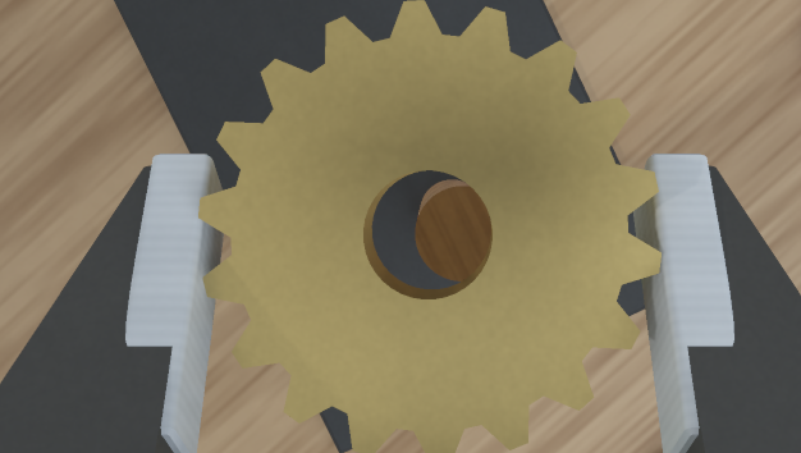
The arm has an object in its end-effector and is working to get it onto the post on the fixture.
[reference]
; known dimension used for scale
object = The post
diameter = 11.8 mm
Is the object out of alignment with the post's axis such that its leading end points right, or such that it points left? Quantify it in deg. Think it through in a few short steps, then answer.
Leading end at (431, 230)
10 mm back along its center line: (427, 236)
If it were straight, that would be at (431, 236)
The difference has a component of 4.5 px left
At about 9.77 px/mm, that's 4.5 / 9.77 = 0.5 mm
Its back end leans asin(0.5 / 10) = 3° that way, so its leading end points right
Final answer: 3° right
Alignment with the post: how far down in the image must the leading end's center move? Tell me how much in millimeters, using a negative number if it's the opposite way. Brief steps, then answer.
Leading end at (431, 230), post at (462, 233)
Gap along the axis ≈ 10.3 mm
Pushed straight on, it lands at (431, 224)
Its miss has a component of 9.1 px up in the image
Scale that way ≈ 8.13 px/mm
Offset = 9.1 / 8.13 = 1.1 mm
Final answer: 1.1
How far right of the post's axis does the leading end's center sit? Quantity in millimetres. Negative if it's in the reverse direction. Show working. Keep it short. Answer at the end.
Leading end at (431, 230), post at (462, 233)
Gap along the axis ≈ 10.3 mm
Pushed straight on, it lands at (431, 224)
Its miss has a component of 31.6 px left
Scale that way ≈ 8.15 px/mm
Offset = 31.6 / 8.15 = 3.9 mm
Final answer: -3.9
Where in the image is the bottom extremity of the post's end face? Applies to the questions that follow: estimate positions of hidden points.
(462, 281)
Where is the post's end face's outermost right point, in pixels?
(510, 233)
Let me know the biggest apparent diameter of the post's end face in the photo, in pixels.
96
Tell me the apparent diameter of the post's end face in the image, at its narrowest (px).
95
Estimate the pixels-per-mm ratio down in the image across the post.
8.1
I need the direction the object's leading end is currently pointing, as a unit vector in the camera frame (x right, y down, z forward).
[0.05, -0.06, 1.00]
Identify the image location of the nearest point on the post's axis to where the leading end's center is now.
(465, 240)
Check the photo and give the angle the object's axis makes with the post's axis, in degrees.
3
